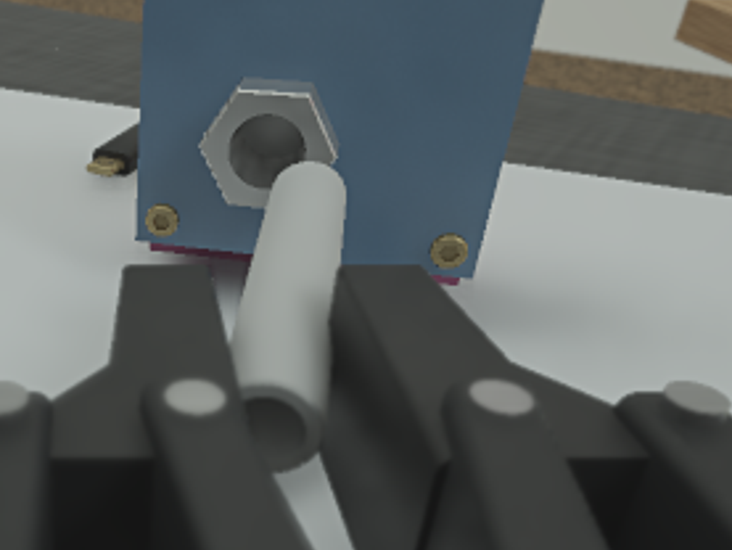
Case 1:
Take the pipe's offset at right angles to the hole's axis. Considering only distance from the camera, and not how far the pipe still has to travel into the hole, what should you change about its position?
Move it farther from the camera

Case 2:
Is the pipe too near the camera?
Yes

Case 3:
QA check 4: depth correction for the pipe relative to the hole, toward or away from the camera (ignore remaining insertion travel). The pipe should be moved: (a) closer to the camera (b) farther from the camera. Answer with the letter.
b

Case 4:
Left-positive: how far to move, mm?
8.3 mm

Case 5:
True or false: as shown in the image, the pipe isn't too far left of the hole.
True

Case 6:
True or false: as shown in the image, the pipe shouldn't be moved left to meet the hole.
False
